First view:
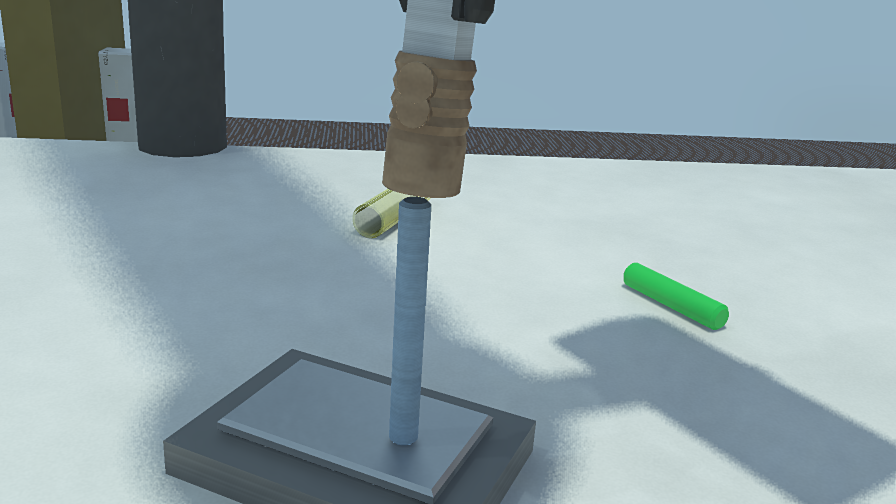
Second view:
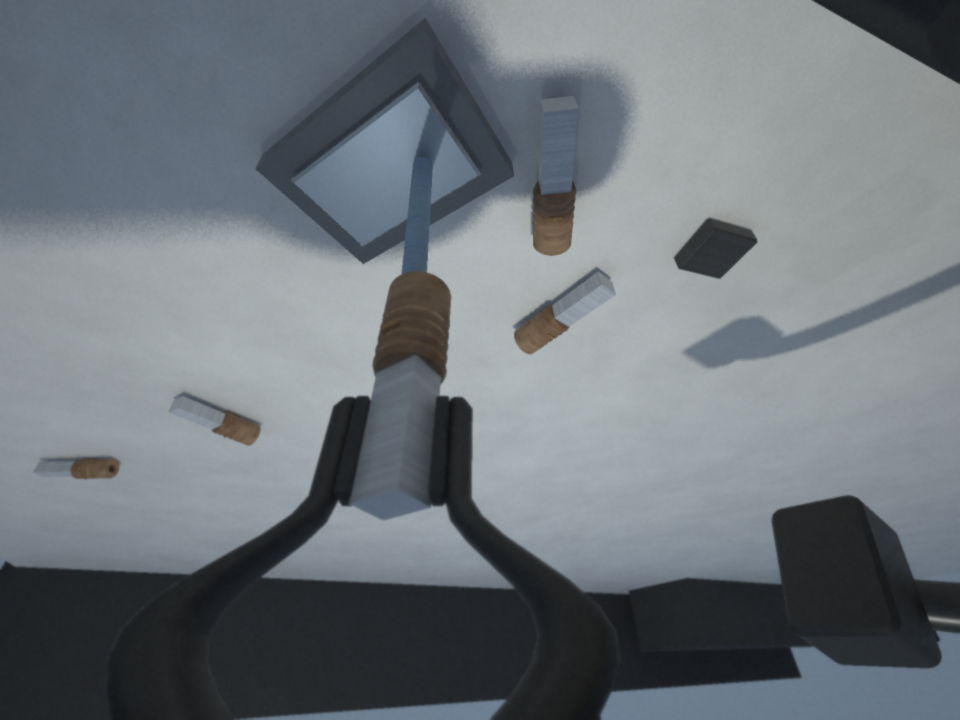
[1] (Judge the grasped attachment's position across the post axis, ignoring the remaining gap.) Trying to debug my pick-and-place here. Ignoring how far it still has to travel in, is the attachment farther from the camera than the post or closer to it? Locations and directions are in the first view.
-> Closer

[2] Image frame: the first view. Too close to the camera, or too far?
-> Too close.

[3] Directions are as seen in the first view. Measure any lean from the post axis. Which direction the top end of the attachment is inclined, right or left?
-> It is inclined to the right.

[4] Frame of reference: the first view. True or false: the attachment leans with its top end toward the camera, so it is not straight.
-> False

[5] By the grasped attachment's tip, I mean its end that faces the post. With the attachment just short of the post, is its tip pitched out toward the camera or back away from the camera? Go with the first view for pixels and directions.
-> Out toward the camera

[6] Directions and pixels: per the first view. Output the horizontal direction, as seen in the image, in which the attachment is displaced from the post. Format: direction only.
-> right

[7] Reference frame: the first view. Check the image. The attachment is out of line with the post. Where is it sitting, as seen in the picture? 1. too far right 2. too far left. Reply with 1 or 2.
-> 1
